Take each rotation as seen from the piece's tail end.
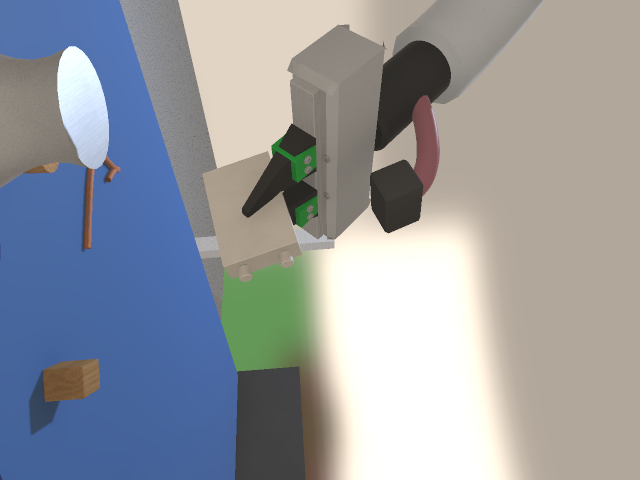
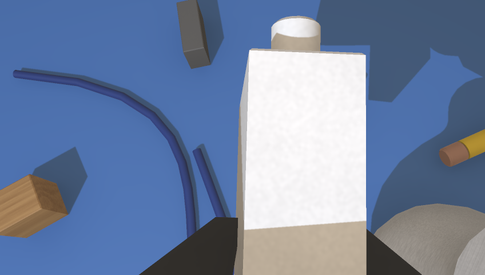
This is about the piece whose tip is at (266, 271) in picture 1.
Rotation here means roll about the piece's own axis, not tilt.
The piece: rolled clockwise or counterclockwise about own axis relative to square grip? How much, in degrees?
9 deg clockwise
